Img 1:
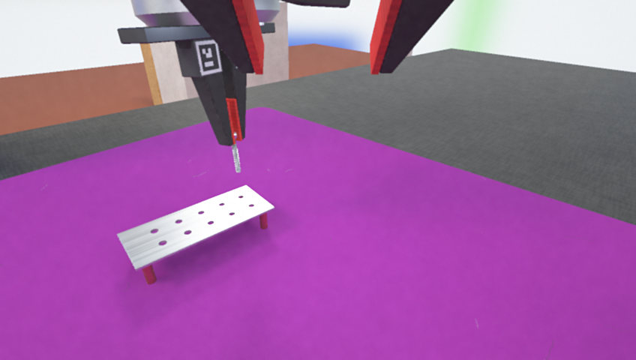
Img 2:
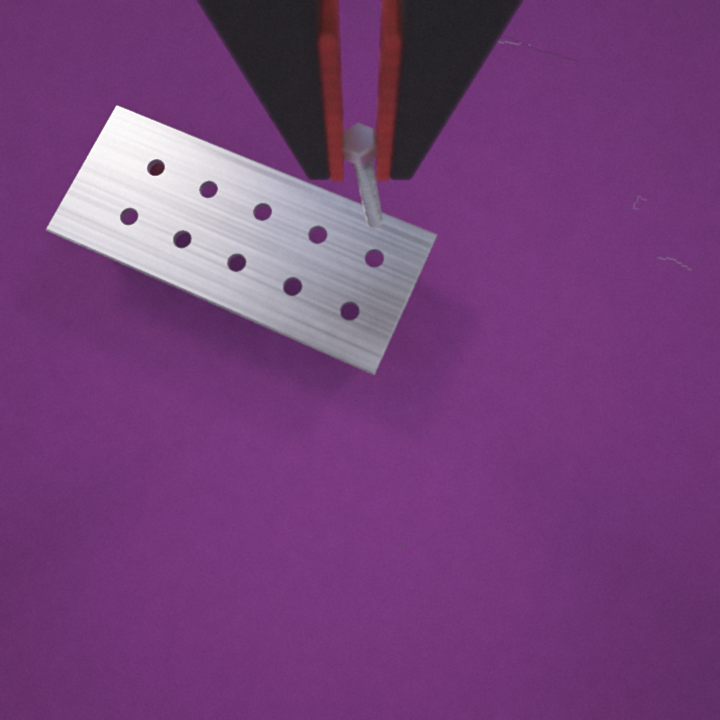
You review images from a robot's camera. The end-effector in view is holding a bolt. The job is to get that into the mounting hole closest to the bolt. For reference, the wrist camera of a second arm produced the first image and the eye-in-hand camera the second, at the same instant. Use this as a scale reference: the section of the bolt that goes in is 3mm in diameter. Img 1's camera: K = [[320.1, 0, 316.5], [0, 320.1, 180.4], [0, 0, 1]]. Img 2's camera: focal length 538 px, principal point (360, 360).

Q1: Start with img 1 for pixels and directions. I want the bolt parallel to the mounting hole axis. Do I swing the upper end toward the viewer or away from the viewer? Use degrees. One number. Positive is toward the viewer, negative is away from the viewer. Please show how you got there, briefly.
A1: Lower end at (238, 171)
10 mm back along its center line: (236, 158)
If it were straight, that would be at (236, 157)
The difference has a component of 0.4 px toward the viewer
At about 0.7 px/mm, that's 0.4 / 0.7 = 0.6 mm
Its upper end leans asin(0.6 / 10) = 3° that way, so its lower end points away from the viewer
=> -3
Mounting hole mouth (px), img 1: (240, 196)
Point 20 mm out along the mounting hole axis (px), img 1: (237, 170)
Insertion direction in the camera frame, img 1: [-0.03, 0.86, 0.51]
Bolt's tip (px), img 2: (374, 221)
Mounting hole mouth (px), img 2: (374, 258)
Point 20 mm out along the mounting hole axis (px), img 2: (372, 219)
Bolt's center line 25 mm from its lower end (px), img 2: (359, 146)
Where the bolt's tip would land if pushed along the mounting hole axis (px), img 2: (375, 258)
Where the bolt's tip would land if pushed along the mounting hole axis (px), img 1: (241, 196)
